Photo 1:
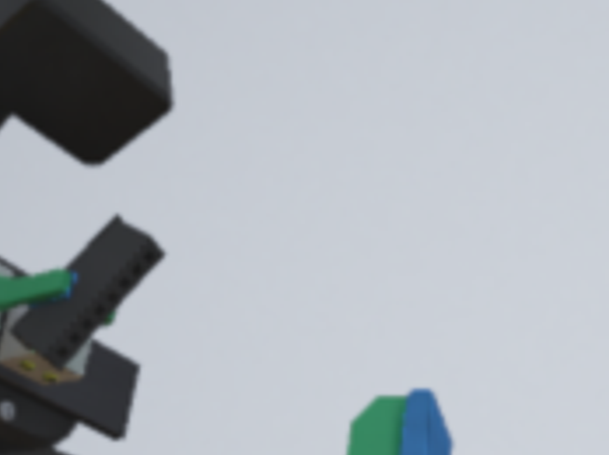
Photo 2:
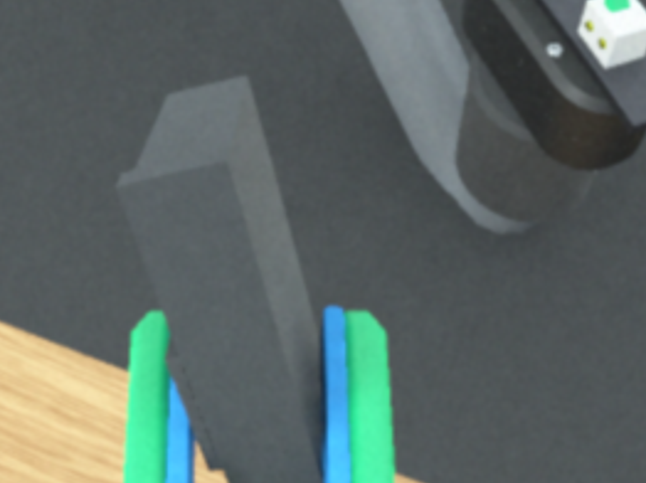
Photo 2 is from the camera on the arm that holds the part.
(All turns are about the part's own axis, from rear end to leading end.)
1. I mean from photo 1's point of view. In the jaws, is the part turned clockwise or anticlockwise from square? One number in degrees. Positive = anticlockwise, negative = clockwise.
-15
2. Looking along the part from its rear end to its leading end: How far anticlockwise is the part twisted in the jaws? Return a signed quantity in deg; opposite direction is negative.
15
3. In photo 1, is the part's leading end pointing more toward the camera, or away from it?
Toward
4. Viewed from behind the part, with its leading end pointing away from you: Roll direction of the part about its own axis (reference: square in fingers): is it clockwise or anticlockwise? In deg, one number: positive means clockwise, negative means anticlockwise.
-15
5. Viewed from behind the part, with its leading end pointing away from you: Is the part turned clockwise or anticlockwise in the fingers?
Anticlockwise
